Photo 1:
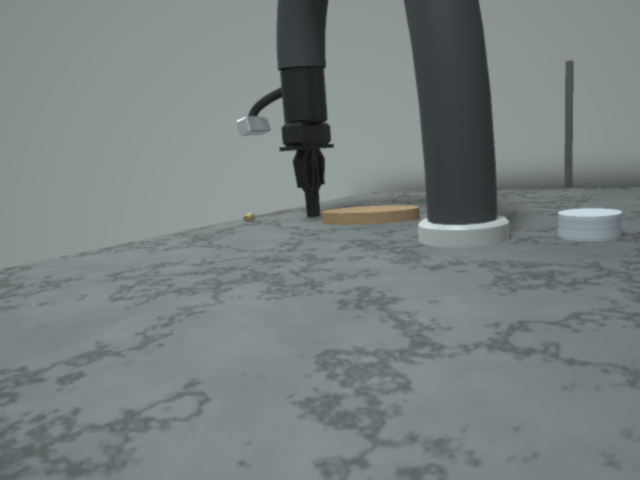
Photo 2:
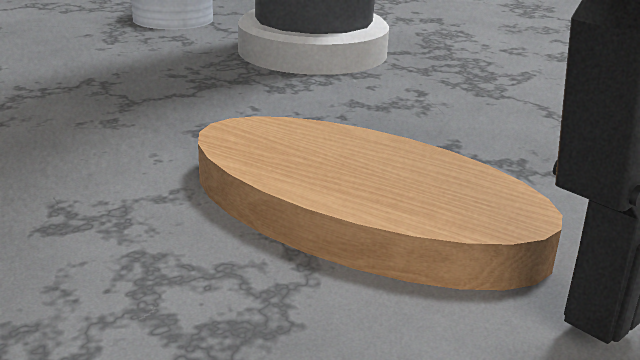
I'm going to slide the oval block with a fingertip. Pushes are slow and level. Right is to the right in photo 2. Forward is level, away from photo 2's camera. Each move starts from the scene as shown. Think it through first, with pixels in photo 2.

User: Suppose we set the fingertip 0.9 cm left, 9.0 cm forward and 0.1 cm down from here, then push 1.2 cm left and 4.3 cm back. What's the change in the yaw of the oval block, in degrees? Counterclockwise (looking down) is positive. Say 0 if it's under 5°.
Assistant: Center of mass: (361, 190)
Path: (495, 174) to (488, 229)
Looking along the push, its line passes 4.5 cm left of the center of mass.
Pushing on the left turns it clockwise.
Answer: -26

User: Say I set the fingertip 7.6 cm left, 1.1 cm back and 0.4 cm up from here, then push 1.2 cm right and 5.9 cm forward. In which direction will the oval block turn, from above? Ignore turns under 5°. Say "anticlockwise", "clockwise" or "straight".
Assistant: Center of mass: (361, 190)
Path: (319, 322) to (356, 211)
Looking along the push, its line passes 0.1 cm right of the center of mass.
That leaves almost no lever to turn it.
Answer: straight

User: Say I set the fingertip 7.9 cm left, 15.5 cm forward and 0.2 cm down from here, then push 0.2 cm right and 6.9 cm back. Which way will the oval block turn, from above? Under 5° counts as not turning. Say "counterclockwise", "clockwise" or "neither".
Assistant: Center of mass: (361, 190)
Path: (312, 110) to (315, 176)
Looking along the push, its line passes 1.5 cm right of the center of mass.
Pushing on the right turns it counterclockwise.
Answer: counterclockwise

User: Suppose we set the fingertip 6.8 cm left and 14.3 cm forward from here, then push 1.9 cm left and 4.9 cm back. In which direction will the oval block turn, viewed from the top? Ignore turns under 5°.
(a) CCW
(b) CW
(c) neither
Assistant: Center of mass: (361, 190)
Path: (338, 118) to (292, 162)
Looking along the push, its line passes 3.3 cm right of the center of mass.
Pushing on the right turns it counterclockwise.
Answer: a

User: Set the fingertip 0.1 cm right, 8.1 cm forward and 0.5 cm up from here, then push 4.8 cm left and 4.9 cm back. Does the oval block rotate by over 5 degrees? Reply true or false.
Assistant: Center of mass: (361, 190)
Path: (530, 172) to (414, 236)
Looking along the push, its line passes 3.5 cm left of the center of mass.
Pushing on the left turns it clockwise.
Answer: true

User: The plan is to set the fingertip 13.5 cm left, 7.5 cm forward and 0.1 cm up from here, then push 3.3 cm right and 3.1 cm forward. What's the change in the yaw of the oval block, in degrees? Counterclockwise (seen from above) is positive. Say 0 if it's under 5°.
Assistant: Center of mass: (361, 190)
Path: (154, 176) to (252, 145)
Looking along the push, its line passes 5.6 cm left of the center of mass.
Pushing on the left turns it clockwise.
Answer: -24

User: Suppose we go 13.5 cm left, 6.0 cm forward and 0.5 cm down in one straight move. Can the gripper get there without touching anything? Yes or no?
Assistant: Path of the gripper's tip: (601, 318) to (147, 210)
Height above the table: 0.6 cm to 0.1 cm
After 2.5 cm, a finger hits the oval block at (511, 244).
Answer: No

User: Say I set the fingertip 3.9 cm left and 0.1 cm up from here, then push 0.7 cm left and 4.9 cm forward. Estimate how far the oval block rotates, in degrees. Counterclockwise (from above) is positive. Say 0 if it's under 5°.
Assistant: Center of mass: (361, 190)
Path: (457, 313) to (411, 221)
Looking along the push, its line passes 1.3 cm right of the center of mass.
Pushing on the right turns it counterclockwise.
Answer: 14
